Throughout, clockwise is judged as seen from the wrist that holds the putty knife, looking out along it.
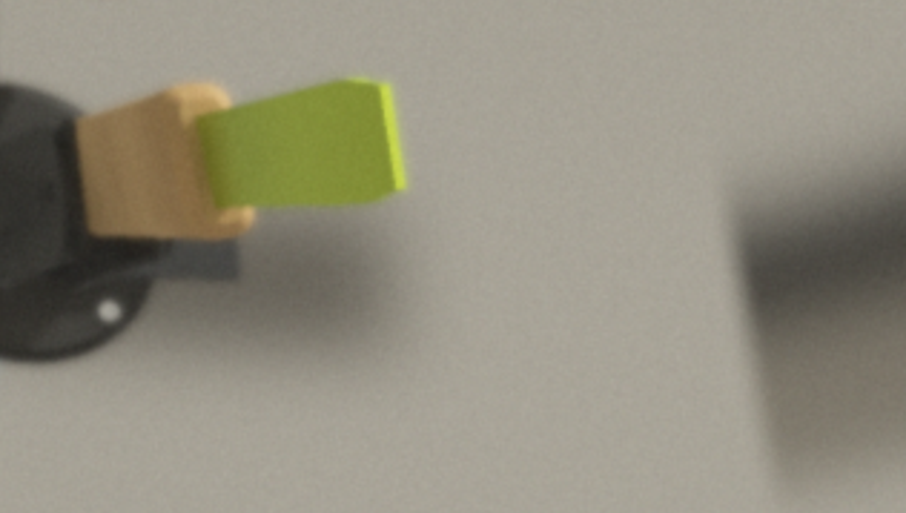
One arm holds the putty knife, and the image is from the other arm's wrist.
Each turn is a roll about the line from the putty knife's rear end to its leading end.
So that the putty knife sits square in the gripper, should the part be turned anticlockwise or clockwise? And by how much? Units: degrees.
9° anticlockwise
